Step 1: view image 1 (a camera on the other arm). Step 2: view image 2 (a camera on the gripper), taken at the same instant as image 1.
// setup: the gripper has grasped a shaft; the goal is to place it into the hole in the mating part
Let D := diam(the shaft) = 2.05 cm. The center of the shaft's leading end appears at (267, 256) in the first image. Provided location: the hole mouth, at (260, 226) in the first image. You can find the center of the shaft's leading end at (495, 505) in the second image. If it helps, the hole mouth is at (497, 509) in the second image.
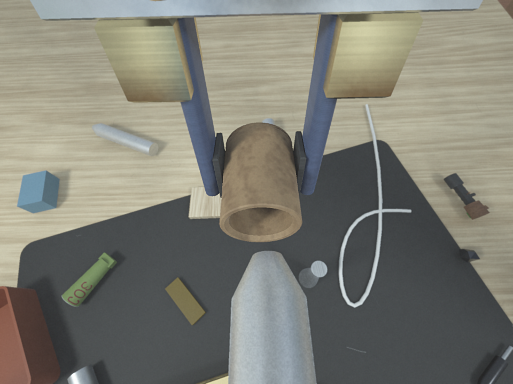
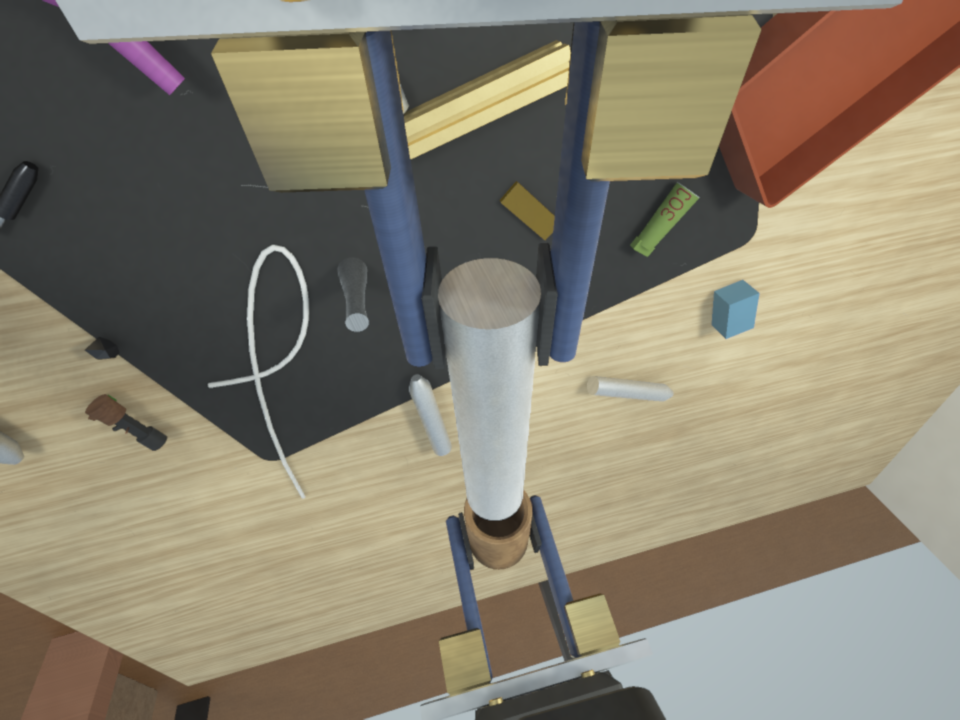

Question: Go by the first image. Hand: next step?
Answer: Shift the shaft 1.8 mm left and 2.5 mm away from the camera. Then slide it straight in.

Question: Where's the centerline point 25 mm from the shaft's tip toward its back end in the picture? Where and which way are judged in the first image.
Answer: (270, 354)

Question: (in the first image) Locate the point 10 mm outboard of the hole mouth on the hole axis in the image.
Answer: (261, 254)

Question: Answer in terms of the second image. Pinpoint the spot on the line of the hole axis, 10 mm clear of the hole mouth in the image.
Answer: (497, 499)

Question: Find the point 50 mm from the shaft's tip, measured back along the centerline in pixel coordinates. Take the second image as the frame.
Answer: (493, 441)

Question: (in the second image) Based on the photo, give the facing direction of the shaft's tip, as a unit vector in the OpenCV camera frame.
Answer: [0.04, 0.63, 0.78]

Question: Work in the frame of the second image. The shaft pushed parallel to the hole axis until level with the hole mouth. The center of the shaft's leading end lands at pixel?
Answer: (495, 516)

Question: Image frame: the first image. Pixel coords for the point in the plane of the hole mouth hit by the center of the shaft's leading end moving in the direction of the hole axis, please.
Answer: (266, 222)

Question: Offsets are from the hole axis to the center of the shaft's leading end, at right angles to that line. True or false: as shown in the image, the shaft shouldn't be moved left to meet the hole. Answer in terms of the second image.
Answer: True
